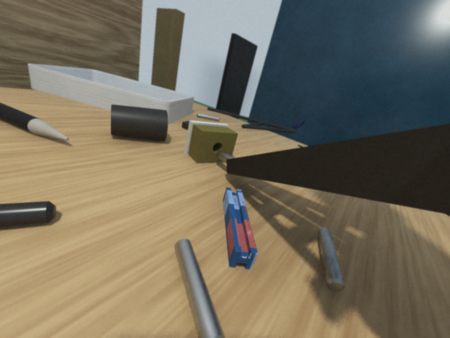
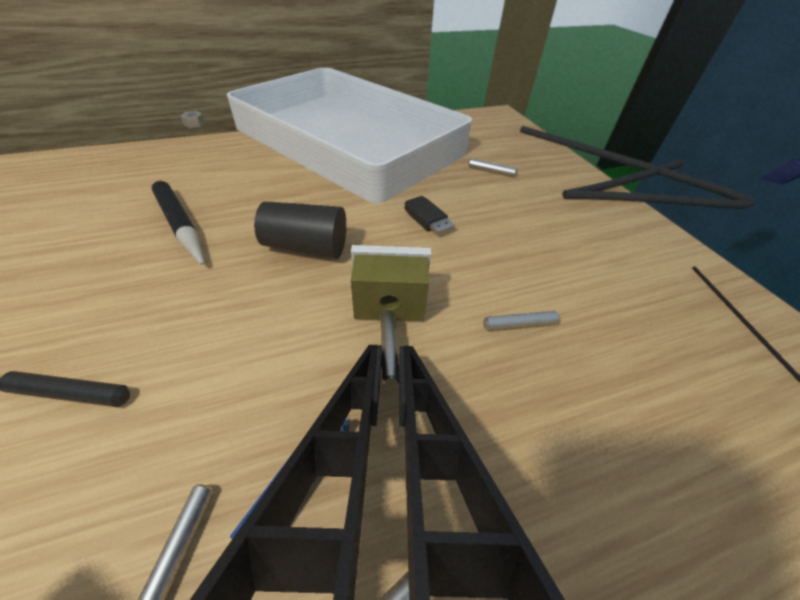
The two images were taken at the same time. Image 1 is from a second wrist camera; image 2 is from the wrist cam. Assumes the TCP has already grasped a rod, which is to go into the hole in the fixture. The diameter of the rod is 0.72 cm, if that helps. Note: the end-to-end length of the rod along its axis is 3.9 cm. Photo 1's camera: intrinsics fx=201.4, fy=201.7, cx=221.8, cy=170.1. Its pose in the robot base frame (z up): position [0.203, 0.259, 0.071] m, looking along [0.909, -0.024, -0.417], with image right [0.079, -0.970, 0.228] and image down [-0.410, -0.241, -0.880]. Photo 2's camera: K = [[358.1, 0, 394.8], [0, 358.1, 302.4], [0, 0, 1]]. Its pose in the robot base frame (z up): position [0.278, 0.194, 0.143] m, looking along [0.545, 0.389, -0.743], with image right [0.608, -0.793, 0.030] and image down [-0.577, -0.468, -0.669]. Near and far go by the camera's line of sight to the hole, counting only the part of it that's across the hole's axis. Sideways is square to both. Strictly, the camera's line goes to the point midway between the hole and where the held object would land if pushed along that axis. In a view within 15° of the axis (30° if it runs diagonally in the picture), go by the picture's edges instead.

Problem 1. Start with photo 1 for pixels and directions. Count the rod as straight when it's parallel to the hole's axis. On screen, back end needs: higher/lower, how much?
Lower, 6.1°

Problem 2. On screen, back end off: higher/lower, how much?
Higher, 6.1°
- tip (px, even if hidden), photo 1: (218,153)
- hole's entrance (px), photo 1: (217,148)
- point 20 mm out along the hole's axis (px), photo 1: (230,157)
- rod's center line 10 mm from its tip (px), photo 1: (225,157)
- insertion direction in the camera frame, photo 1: [-0.51, -0.47, 0.72]
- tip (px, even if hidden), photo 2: (387,314)
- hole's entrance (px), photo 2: (389,302)
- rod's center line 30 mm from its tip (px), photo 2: (390,364)
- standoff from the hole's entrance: 4.5 mm
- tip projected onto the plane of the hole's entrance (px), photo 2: (388,307)
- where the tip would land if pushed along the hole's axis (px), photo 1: (216,151)

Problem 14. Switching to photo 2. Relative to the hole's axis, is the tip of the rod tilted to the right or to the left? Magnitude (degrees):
left, 3.8°

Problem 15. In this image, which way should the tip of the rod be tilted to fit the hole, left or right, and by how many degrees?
Right, 3.8 degrees
